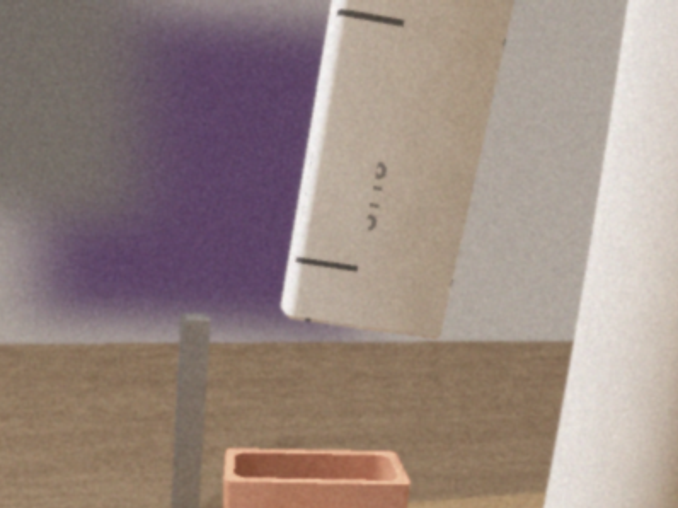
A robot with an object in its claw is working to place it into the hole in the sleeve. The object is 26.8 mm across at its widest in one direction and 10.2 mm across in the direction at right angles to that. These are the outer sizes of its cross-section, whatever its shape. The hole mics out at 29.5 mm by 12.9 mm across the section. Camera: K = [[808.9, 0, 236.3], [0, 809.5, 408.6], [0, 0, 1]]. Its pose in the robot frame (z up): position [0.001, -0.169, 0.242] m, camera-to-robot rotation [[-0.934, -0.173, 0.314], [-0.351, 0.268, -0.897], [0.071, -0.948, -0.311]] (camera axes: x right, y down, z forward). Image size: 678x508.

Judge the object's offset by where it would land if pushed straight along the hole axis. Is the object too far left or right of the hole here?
right

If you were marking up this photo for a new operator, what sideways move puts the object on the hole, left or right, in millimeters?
Left, 6.7 mm

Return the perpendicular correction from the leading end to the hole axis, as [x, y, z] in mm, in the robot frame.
[6.4, 1.6, -0.4]

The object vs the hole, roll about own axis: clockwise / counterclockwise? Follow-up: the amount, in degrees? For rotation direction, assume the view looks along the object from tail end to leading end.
counterclockwise, 4 degrees

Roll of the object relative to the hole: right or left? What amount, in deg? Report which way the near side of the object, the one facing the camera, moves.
right, 4 degrees

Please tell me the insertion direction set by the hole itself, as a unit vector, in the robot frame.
[-0.06, -0.01, -1.00]

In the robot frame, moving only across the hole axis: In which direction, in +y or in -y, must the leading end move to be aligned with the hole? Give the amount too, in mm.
+y, 1.6 mm

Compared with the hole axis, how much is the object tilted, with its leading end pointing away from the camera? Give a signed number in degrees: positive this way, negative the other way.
-3

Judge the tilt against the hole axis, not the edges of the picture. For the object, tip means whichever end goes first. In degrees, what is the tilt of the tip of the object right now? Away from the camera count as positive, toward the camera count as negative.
-3°

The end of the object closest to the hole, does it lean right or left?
It leans left.

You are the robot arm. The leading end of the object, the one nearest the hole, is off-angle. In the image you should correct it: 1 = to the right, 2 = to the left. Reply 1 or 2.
1

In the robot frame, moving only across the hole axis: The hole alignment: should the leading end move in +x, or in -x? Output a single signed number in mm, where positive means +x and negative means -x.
6.4

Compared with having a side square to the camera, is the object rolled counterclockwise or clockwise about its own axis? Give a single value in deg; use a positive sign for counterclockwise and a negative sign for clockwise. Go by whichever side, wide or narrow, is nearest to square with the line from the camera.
13
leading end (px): (358, 324)
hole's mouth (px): (313, 465)
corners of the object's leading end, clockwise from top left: (284, 310), (422, 330), (437, 339), (290, 318)
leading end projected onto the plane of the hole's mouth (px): (350, 467)
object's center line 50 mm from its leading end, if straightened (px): (378, 7)
